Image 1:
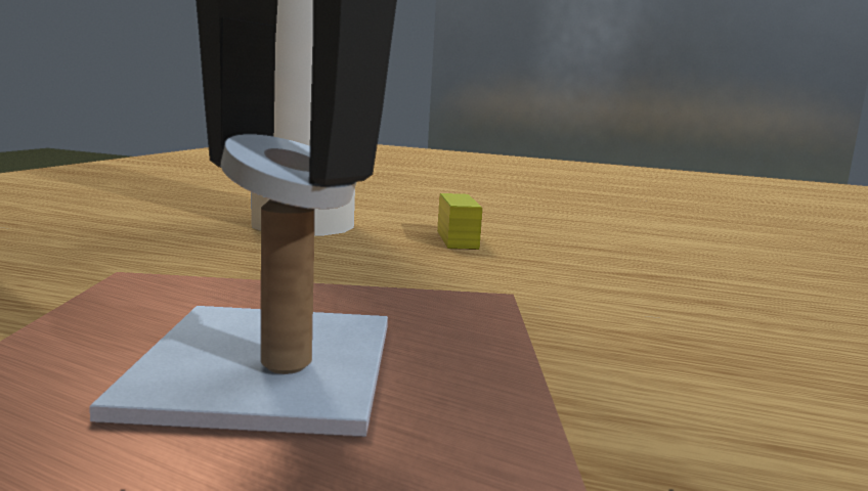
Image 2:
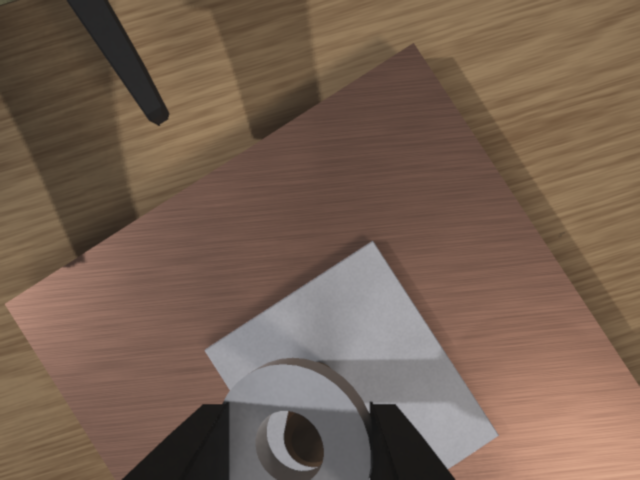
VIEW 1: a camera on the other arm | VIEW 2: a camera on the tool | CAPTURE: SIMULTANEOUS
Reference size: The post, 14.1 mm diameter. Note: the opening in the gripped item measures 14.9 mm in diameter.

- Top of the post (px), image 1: [288, 200]
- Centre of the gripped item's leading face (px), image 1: [287, 180]
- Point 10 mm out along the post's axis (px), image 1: [288, 163]
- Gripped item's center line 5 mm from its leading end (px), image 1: [292, 162]
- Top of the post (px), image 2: [313, 440]
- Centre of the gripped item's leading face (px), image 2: [298, 435]
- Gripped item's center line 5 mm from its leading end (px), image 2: [290, 445]
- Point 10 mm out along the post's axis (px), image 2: [312, 460]
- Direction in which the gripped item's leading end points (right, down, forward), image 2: [0.29, 0.00, 0.96]
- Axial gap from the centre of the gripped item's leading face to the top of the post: 6 mm
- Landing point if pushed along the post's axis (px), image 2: [299, 425]
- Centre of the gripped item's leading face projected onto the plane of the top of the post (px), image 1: [287, 204]
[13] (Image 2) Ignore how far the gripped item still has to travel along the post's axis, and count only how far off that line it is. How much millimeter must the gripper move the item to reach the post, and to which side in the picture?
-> 3 mm to the right
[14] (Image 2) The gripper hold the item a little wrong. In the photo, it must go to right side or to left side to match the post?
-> Right side
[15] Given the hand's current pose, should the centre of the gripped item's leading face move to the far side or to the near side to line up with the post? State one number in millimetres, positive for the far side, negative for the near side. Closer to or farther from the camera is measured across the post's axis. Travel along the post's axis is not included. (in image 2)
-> +3
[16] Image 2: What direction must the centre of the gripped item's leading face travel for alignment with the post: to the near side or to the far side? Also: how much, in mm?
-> 3 mm to the far side
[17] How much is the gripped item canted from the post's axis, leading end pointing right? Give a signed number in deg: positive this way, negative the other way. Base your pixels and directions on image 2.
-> +17
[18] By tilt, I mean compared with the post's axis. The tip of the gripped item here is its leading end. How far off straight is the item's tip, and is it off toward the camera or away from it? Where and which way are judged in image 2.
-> 3°, toward the camera
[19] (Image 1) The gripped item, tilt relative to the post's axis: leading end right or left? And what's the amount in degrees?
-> 13° left
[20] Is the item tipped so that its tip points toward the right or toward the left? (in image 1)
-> Its tip points toward the left.
